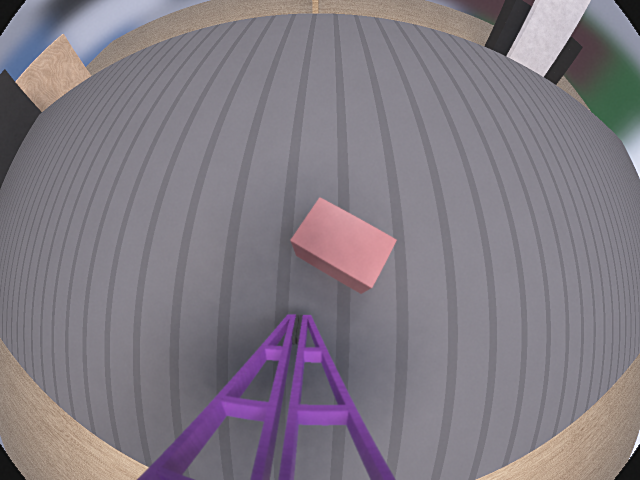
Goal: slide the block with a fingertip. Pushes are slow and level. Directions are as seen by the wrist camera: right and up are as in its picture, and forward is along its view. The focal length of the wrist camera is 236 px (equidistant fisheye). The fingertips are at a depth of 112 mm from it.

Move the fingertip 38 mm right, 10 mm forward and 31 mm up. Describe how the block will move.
It slides, and turns counterclockwise by about 45° (seen from above).

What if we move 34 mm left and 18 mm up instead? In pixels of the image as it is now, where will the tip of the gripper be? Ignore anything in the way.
(233, 281)

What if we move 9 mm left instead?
(282, 318)

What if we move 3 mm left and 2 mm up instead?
(294, 314)

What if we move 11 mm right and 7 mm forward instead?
(321, 314)
